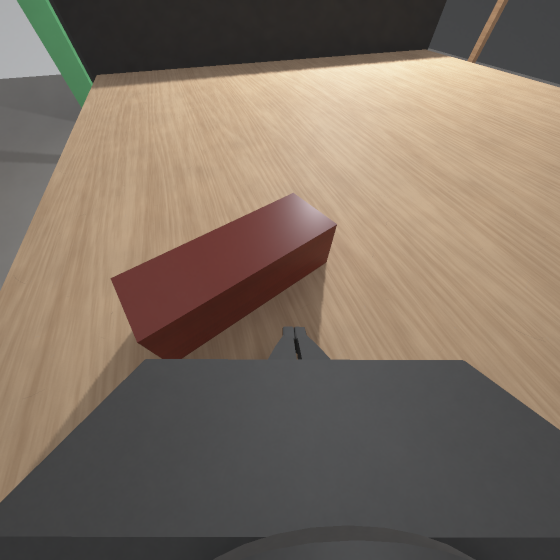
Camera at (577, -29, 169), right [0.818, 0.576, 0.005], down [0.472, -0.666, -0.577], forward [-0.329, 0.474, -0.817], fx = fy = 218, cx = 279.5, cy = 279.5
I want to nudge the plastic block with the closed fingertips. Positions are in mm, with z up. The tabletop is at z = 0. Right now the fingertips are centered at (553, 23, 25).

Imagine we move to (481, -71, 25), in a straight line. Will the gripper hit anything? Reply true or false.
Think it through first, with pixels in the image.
Path of the gripper's tip: (293, 333) to (103, 391)
Height above the table: 25 mm to 25 mm
Nothing is in the way.
Answer: false
